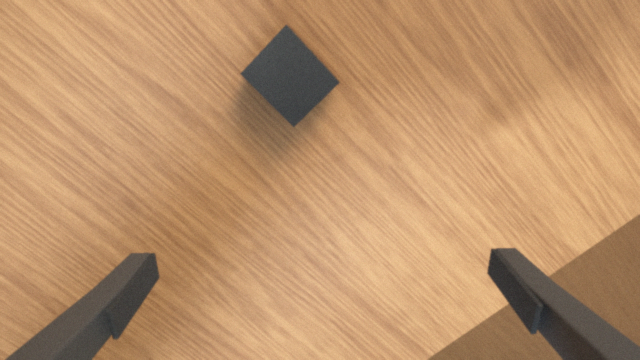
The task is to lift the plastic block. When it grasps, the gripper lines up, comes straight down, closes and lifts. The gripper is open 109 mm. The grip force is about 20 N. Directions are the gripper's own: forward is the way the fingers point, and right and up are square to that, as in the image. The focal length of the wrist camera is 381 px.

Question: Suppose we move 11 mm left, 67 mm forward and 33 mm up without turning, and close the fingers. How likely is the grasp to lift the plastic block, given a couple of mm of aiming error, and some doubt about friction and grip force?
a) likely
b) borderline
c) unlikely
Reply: c

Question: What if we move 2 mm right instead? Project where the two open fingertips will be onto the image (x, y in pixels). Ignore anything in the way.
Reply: [164, 265] and [495, 260]

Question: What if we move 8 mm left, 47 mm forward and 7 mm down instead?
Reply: [183, 221] and [424, 217]
